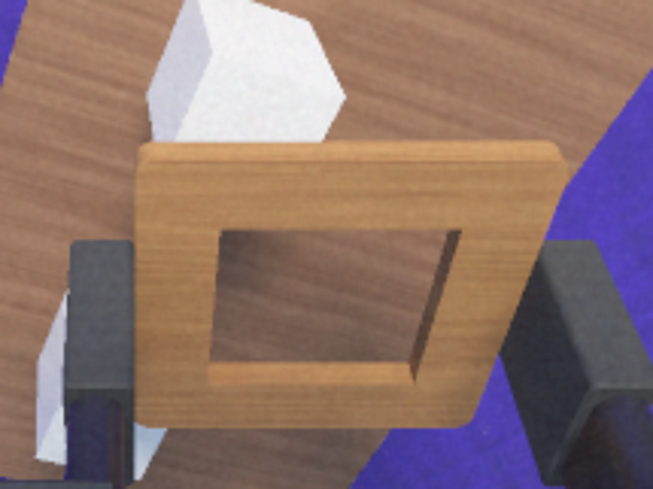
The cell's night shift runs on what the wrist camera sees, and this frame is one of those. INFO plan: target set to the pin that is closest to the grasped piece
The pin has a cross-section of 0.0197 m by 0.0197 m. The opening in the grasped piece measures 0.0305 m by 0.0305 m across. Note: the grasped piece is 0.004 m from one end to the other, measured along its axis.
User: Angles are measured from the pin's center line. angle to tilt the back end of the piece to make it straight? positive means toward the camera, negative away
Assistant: +6.4°
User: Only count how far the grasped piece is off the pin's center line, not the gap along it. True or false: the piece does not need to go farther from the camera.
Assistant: True
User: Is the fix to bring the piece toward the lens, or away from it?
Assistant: Toward the lens, 18.7 mm.
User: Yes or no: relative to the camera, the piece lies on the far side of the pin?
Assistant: Yes
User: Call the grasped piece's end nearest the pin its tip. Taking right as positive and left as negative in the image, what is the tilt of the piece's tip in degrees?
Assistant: 5.7°
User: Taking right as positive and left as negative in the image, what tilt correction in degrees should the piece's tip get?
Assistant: -5.7°
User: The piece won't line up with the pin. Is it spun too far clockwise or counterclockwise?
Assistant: It's spun 20.6° too far counterclockwise.
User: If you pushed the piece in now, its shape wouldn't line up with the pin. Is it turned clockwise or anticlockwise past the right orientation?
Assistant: It's turned anticlockwise past it.
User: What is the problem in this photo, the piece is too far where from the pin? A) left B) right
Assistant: B
